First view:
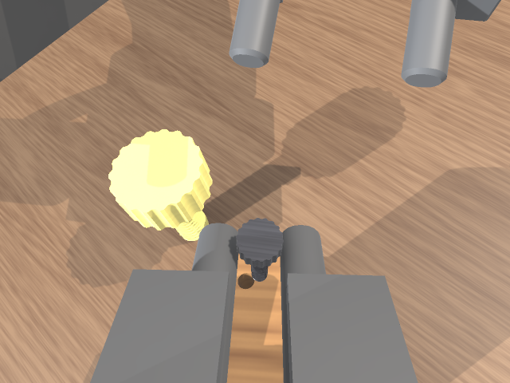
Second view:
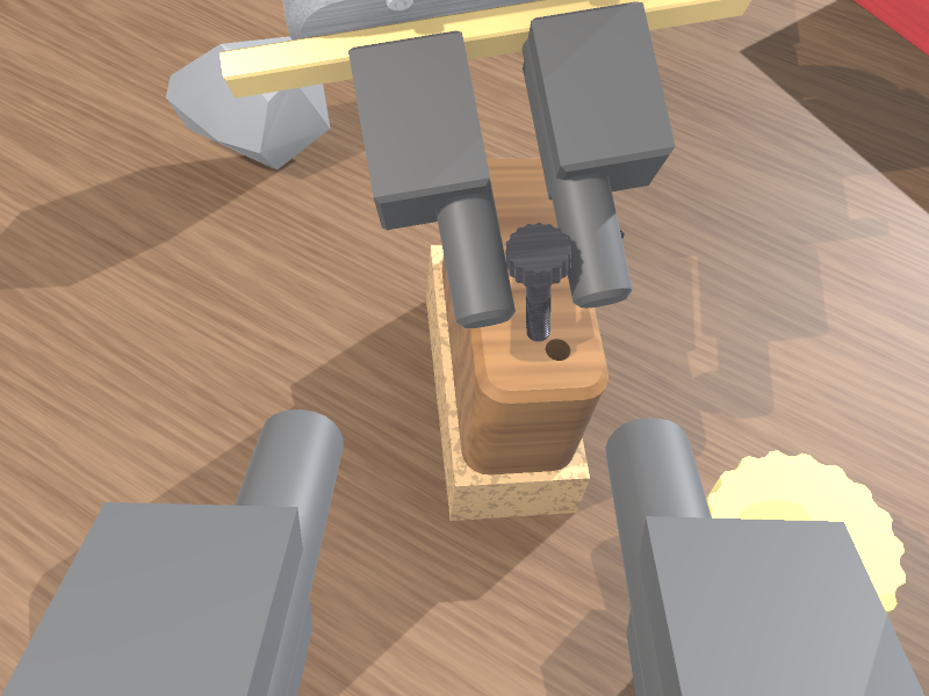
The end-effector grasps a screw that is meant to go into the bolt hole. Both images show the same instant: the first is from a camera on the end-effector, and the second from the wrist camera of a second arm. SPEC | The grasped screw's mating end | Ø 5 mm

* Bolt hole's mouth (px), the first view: [246, 280]
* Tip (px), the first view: [259, 274]
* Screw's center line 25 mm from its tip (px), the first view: [259, 241]
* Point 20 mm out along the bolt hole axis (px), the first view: [234, 252]
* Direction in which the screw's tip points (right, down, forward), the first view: [0.01, 0.50, 0.87]
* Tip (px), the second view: [538, 332]
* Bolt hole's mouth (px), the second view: [558, 349]
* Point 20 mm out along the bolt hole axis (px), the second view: [576, 296]
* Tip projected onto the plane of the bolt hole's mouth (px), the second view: [533, 349]
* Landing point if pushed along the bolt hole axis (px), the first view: [262, 282]
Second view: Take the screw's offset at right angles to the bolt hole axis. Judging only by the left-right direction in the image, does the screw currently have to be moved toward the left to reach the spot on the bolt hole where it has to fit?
No
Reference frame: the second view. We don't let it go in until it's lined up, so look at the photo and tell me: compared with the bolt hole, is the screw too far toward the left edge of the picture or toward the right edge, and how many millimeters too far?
Toward the left edge, 5.0 mm
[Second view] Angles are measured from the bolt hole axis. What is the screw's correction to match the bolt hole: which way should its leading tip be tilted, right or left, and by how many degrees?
Left, 10 degrees
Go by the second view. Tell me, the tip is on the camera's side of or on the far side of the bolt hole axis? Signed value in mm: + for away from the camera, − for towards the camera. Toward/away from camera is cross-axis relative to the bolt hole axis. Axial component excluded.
-1.7
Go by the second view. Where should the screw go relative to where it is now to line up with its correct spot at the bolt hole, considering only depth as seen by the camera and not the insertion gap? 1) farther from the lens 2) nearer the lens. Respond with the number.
1
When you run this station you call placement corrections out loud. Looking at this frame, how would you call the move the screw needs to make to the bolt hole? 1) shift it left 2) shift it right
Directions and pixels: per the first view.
1
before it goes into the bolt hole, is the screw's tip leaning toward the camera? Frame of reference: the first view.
no
